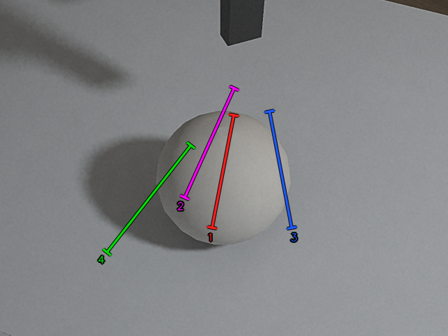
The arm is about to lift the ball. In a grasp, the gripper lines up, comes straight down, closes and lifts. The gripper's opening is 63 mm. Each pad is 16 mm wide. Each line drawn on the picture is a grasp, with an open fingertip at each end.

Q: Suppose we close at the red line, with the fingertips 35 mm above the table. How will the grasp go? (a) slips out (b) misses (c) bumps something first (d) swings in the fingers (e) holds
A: e
